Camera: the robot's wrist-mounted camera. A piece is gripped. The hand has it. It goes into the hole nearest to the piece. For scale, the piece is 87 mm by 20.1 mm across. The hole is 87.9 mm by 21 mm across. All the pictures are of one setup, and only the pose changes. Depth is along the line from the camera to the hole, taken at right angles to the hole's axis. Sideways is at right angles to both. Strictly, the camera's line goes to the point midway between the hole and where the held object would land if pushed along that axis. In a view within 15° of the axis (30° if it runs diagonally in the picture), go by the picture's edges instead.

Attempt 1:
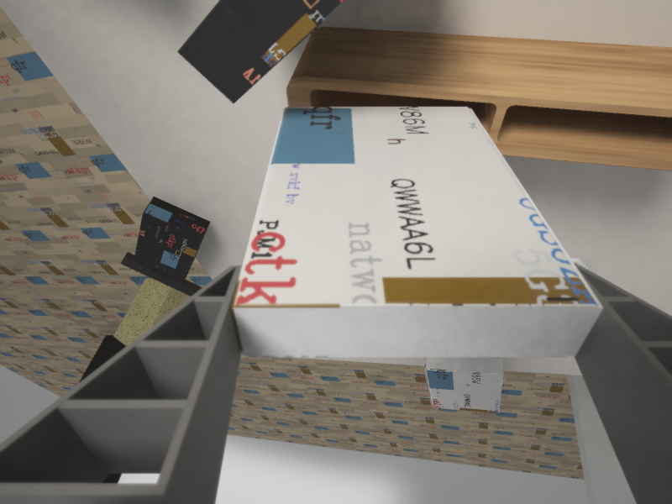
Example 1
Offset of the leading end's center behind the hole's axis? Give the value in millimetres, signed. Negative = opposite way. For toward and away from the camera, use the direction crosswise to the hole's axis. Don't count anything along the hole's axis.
1
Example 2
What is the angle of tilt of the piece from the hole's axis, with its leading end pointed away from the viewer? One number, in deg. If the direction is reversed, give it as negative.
13
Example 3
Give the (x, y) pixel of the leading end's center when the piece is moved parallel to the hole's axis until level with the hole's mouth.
(378,114)

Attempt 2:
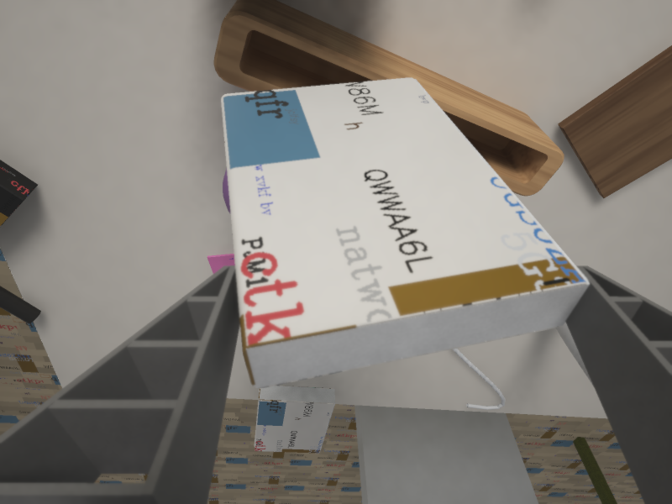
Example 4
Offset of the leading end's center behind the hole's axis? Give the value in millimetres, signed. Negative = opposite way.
-1
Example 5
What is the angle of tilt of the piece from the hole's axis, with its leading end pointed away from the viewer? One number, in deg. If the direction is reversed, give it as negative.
-5
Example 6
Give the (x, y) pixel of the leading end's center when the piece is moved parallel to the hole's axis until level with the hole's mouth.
(321,83)

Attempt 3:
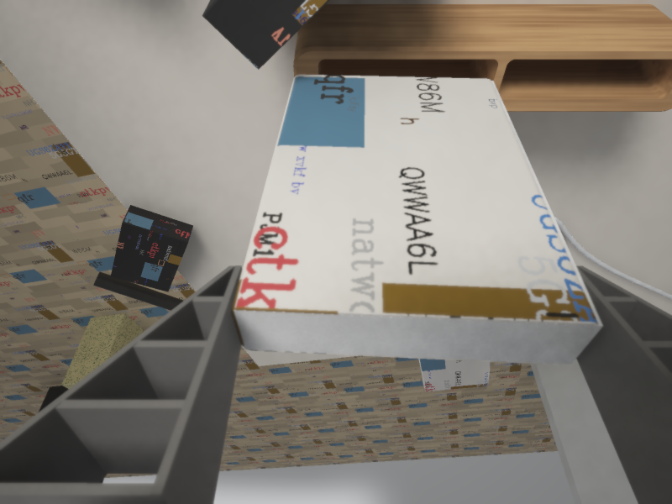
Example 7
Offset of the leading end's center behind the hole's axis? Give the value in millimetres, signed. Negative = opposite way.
-8
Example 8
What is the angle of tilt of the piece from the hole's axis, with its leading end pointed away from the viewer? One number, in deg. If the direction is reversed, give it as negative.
3
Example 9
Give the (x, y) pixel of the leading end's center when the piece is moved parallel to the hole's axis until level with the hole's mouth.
(385,69)

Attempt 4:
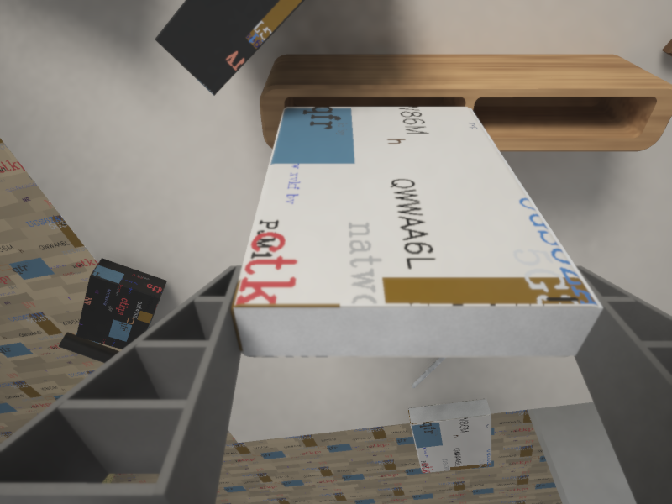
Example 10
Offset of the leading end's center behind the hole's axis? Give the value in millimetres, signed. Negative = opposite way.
0
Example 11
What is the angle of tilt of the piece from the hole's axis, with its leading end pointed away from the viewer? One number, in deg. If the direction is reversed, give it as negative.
0
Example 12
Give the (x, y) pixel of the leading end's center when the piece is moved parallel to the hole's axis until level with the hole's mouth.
(374,118)

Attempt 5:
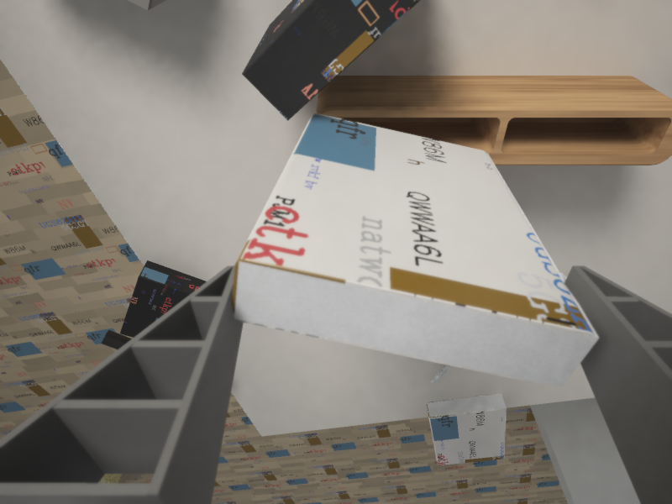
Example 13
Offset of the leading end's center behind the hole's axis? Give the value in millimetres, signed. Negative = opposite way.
-10
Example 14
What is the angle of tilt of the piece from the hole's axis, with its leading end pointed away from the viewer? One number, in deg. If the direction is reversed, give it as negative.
8
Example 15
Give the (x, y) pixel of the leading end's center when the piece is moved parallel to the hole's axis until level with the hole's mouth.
(389,127)

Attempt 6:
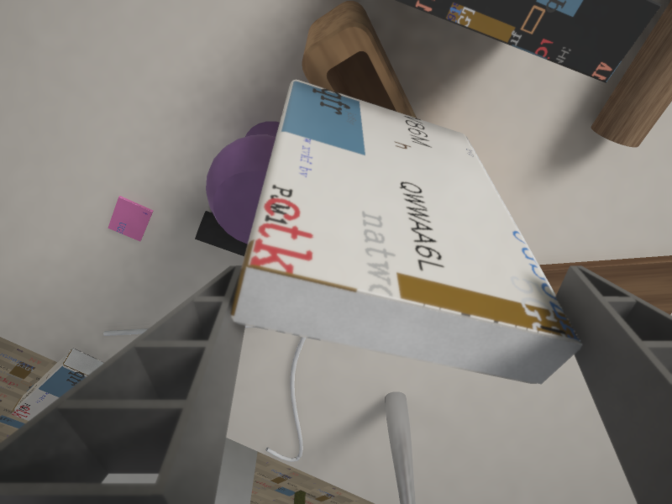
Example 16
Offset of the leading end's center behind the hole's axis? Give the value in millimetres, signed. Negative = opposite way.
-11
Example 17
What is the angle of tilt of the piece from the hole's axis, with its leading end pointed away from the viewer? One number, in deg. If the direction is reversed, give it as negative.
0
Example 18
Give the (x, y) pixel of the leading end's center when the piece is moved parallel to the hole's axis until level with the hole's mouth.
(374,121)

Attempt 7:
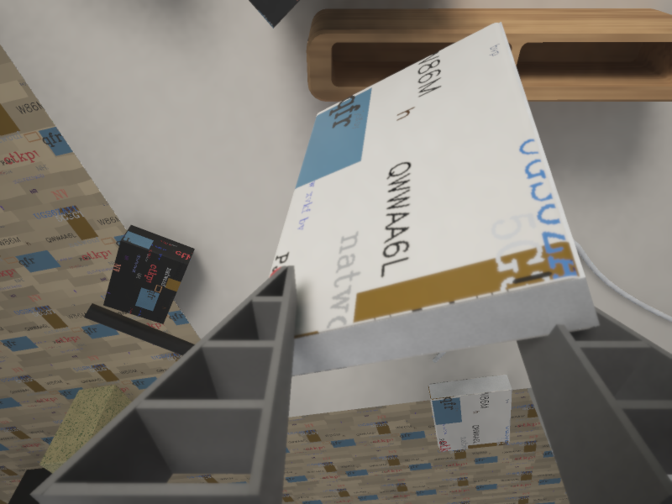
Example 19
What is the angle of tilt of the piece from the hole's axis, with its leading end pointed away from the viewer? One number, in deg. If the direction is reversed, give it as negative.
-4
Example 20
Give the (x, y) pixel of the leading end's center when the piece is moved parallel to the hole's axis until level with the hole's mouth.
(398,70)

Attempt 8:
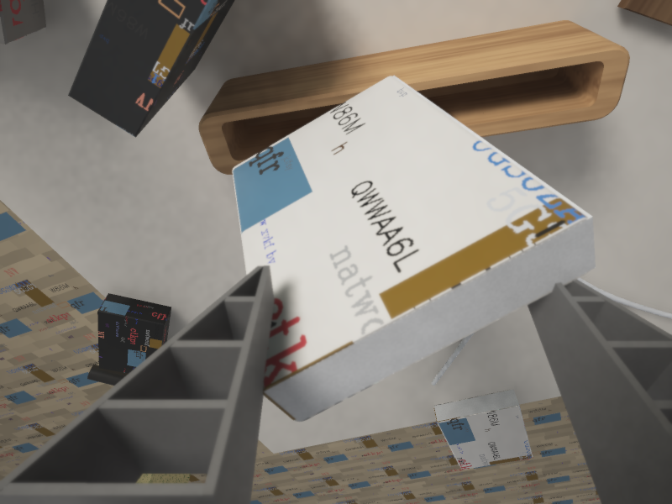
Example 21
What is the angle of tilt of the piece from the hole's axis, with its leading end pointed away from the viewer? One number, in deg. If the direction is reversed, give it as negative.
4
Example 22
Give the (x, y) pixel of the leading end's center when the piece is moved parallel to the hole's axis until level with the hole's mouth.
(320,130)
